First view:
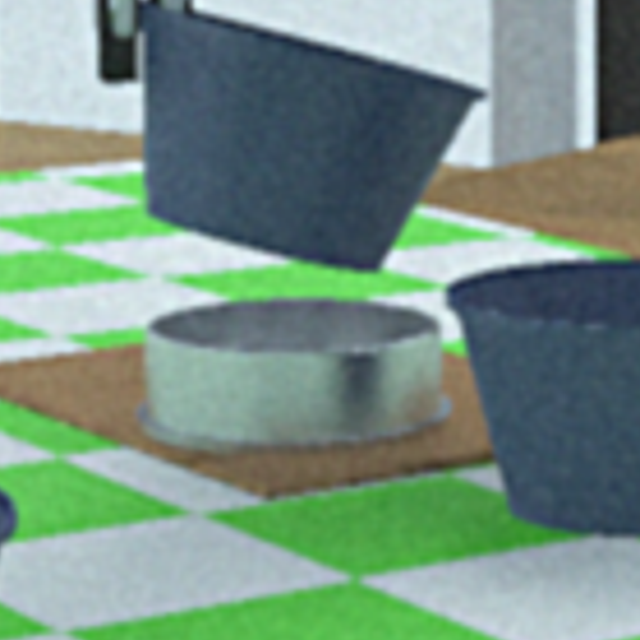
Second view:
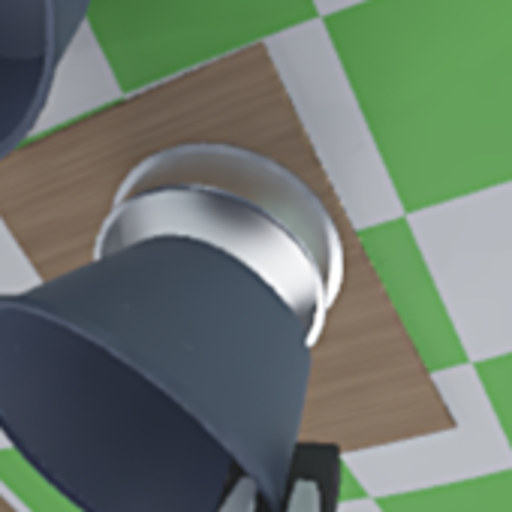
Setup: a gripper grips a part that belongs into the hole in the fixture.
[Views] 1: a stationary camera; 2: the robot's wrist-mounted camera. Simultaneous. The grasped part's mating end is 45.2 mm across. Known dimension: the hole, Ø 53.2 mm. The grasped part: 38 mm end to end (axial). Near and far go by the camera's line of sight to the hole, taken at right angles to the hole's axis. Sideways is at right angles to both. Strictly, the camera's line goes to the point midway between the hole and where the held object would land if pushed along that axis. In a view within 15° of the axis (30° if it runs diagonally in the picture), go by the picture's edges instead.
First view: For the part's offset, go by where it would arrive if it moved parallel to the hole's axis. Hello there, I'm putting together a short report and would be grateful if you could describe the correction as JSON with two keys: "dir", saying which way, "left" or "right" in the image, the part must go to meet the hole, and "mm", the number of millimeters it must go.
{"dir": "right", "mm": 6}
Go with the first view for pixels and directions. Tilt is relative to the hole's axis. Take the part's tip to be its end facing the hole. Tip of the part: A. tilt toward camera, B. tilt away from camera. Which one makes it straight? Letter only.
B
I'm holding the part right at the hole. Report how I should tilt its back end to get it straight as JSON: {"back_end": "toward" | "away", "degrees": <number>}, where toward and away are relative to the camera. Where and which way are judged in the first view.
{"back_end": "toward", "degrees": 4.3}
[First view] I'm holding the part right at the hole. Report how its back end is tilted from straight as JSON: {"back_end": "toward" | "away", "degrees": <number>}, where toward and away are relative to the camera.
{"back_end": "away", "degrees": 4.3}
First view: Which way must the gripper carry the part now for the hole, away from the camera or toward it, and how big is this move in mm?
Away from the camera, 5 mm.
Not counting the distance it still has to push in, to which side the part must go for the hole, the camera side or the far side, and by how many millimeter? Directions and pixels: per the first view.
To the far side, 5 mm.
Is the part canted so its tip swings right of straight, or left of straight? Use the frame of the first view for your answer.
Left
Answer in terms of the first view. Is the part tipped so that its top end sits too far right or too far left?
right
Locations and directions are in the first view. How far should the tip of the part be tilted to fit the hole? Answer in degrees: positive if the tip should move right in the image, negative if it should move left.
+15.0°
